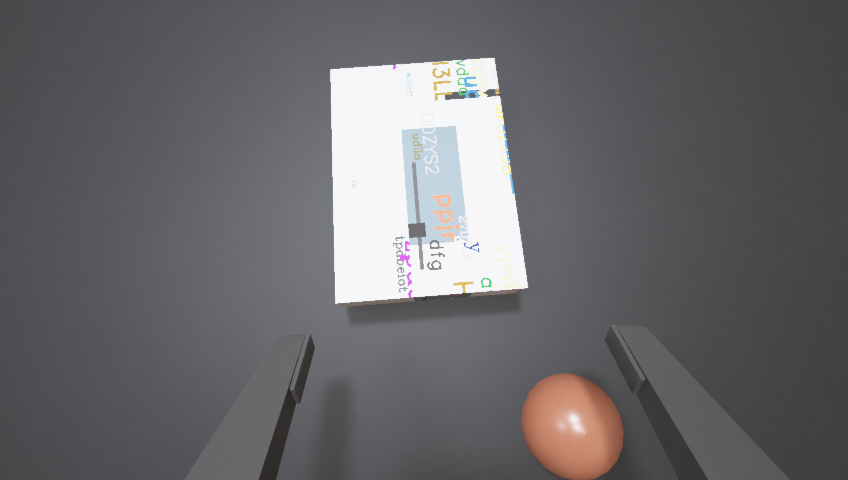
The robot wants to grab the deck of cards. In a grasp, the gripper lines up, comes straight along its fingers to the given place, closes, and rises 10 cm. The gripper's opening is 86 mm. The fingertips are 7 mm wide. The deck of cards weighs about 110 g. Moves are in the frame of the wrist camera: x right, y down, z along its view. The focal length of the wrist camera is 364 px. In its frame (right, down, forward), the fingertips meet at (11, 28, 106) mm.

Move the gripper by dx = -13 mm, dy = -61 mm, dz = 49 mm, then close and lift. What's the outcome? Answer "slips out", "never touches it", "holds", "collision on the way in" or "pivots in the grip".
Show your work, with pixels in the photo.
Open fingertips: (317, 165) and (518, 160)
Their height above the table: 9 mm
Way in: clear.
The fingers overlap it by 20 mm from their tips.
Width at the pads: 70 mm
Once gripped, the pads press on it head-on.
Weight: about 110 g
Center of mass: (421, 180)
The pads can hold that.
Answer: holds
